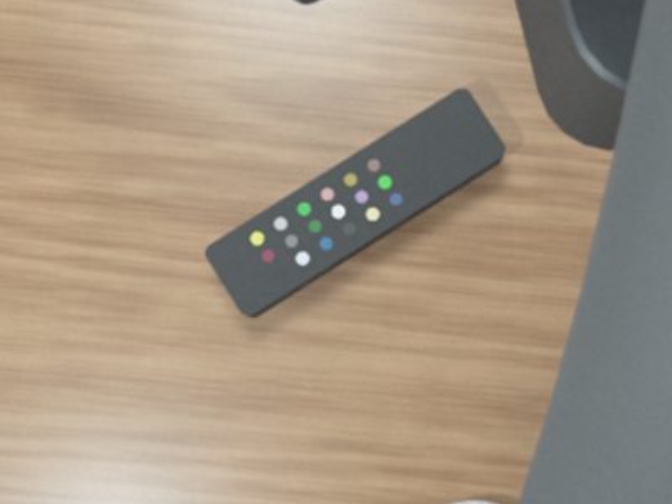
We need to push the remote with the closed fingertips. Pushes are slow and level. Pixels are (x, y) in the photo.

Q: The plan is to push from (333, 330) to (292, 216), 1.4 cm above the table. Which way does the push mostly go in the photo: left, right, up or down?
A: up

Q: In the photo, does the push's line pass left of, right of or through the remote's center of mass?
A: Left of it

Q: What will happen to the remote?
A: It slides, and turns clockwise by about 25° (seen from above).
